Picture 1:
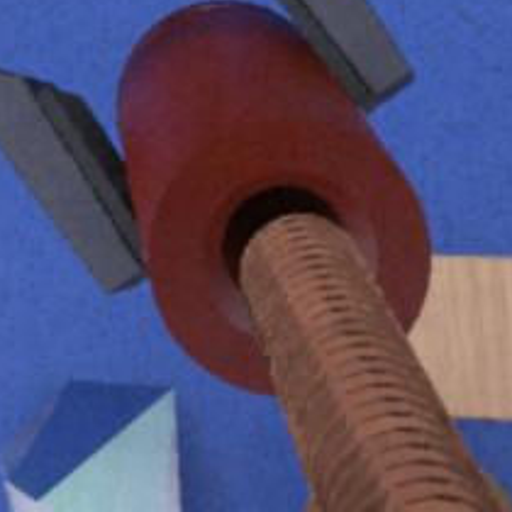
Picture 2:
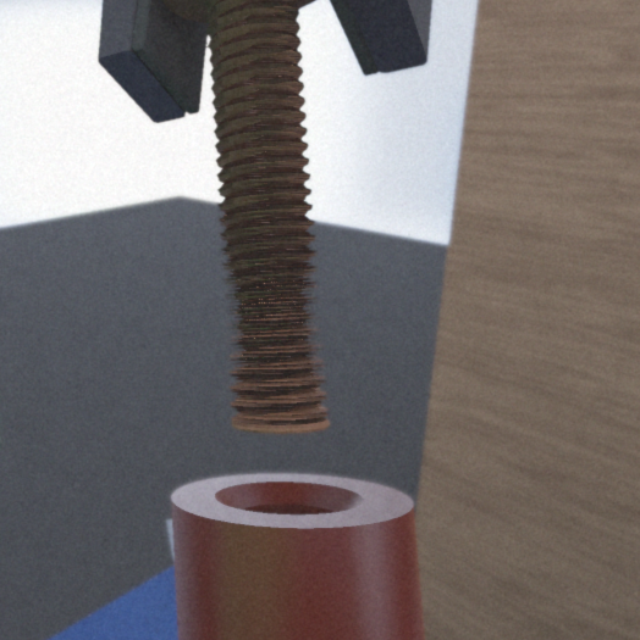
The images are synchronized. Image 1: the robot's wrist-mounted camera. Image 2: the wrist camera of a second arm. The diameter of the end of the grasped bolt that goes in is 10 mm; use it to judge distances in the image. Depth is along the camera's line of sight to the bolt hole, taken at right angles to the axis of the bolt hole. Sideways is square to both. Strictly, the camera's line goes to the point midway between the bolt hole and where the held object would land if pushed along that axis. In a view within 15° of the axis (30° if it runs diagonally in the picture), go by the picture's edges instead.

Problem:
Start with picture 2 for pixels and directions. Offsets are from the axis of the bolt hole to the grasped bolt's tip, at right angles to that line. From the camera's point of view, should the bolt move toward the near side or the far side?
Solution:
Toward the far side.

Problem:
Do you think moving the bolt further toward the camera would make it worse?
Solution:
Yes

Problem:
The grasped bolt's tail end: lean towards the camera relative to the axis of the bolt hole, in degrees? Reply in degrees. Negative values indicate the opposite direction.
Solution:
0
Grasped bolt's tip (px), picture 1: x=300, y=273
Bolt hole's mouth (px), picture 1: x=289, y=257
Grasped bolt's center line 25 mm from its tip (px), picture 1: x=383, y=461
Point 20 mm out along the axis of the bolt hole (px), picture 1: x=345, y=386
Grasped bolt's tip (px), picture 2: x=279, y=427
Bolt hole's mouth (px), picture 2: x=286, y=496
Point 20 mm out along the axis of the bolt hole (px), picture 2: x=274, y=303
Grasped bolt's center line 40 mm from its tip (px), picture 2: x=254, y=48
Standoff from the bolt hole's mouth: 7.3 mm
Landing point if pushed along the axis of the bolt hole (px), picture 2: x=284, y=501
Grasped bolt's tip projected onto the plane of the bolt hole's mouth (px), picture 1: x=283, y=233
